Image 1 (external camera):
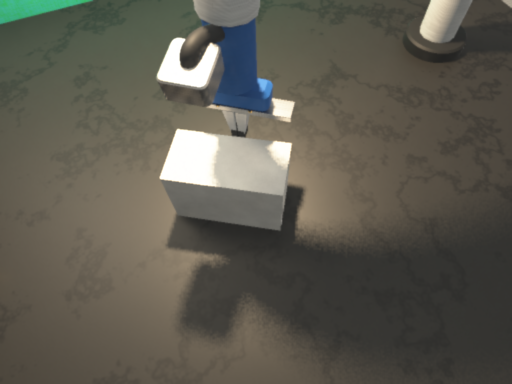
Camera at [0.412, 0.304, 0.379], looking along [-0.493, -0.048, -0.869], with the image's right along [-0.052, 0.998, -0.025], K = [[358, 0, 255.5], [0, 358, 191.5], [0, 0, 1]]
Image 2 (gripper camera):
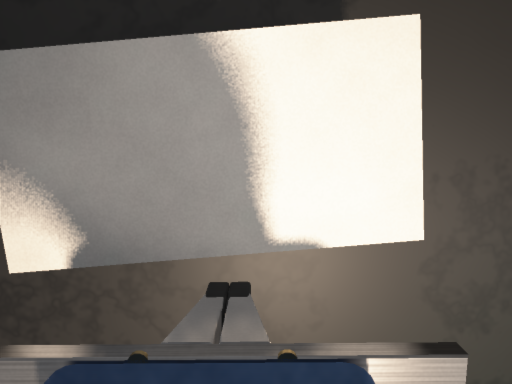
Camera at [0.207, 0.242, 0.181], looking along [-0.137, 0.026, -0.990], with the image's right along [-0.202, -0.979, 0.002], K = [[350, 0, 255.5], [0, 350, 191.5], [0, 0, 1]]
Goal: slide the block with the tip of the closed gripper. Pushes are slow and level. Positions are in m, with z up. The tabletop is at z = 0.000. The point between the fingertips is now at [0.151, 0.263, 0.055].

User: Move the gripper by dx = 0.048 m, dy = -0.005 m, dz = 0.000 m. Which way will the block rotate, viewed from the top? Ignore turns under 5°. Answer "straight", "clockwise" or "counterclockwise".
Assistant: straight

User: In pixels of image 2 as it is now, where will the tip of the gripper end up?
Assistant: [216, 175]

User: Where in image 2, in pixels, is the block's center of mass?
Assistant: [219, 147]
